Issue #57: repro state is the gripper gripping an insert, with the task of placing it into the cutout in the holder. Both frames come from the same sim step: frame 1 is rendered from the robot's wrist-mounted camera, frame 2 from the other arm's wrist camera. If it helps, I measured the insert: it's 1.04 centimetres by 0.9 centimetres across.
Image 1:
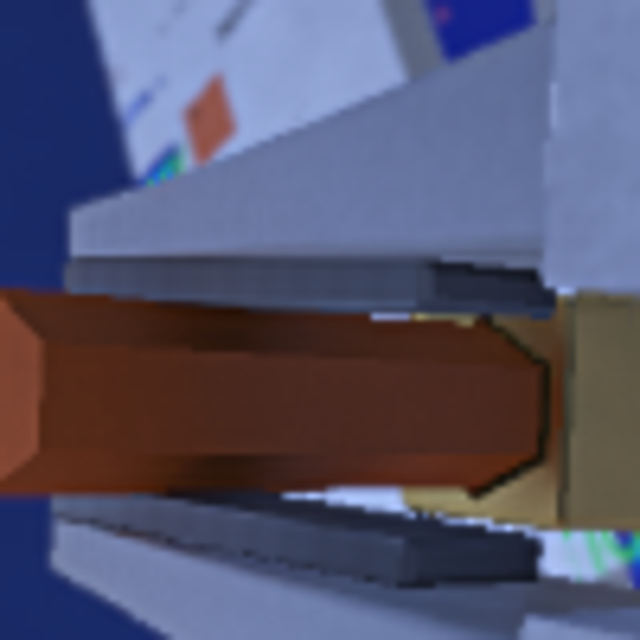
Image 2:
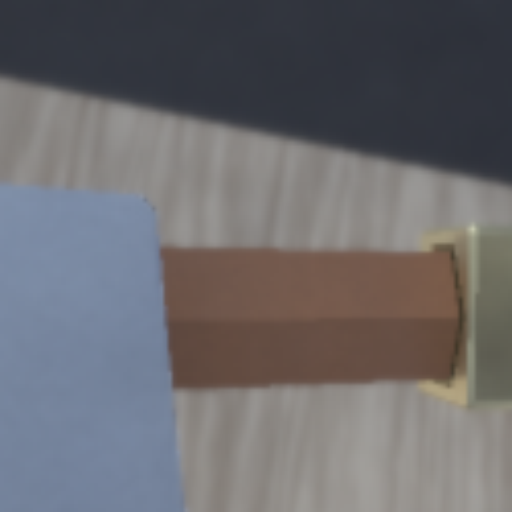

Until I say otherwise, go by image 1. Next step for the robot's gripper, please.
It's lined up and straight, so slide it straight in.
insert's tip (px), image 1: [479, 406]
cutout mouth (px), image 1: [480, 407]
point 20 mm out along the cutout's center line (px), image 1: [252, 400]
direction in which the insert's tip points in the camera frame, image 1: [0.81, 0.05, 0.59]
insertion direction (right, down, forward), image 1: [0.81, 0.05, 0.59]
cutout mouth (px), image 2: [441, 314]
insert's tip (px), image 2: [439, 314]
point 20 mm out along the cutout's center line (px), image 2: [127, 317]
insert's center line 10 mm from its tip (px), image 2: [293, 316]
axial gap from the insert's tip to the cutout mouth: 0.2 mm
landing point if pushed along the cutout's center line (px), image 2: [441, 314]
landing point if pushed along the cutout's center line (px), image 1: [481, 406]
